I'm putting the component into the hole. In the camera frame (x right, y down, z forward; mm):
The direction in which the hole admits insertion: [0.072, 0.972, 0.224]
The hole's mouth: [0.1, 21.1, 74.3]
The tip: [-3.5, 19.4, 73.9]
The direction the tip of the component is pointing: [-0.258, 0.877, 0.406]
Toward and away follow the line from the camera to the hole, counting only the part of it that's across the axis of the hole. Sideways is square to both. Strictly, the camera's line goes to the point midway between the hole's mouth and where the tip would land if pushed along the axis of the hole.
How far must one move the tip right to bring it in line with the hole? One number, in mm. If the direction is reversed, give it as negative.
3
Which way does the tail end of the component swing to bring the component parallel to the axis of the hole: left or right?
Left
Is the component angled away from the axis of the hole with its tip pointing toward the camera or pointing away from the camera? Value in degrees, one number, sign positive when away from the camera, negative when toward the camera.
13.3
